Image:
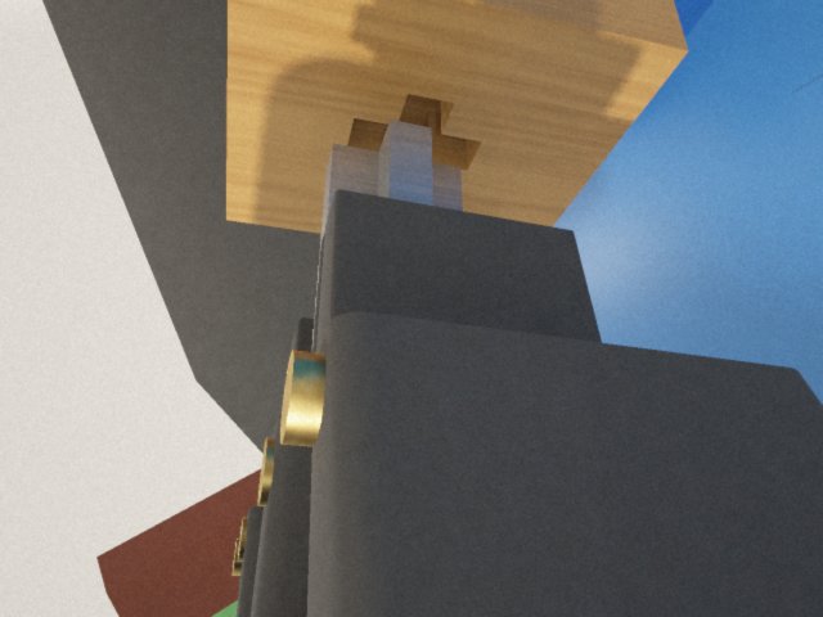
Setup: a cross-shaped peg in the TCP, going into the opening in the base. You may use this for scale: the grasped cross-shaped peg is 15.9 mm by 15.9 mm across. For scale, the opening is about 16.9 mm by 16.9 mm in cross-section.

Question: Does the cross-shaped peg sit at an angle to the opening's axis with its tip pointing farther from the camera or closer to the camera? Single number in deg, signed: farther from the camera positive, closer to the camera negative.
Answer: 0
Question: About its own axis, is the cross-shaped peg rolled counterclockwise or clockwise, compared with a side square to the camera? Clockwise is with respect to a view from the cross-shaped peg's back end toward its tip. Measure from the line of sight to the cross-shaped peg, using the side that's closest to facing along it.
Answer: clockwise
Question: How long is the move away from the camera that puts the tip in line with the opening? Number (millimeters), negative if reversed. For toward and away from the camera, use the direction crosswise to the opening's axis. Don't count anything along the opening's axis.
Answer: 3
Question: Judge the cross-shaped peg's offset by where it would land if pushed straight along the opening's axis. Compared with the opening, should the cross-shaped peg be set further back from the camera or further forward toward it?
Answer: Further back
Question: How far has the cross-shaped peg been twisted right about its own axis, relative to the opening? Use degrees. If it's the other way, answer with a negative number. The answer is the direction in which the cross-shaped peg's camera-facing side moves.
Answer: 1
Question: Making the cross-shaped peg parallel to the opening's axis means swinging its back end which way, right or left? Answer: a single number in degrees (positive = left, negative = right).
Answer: 0
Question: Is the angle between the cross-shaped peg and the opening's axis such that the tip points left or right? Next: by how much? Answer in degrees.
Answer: 0°
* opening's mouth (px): [413, 145]
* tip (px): [393, 168]
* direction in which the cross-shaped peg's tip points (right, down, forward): [0.00, -0.88, 0.47]
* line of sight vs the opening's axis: 48°
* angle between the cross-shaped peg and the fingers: 0°
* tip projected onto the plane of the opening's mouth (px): [394, 131]
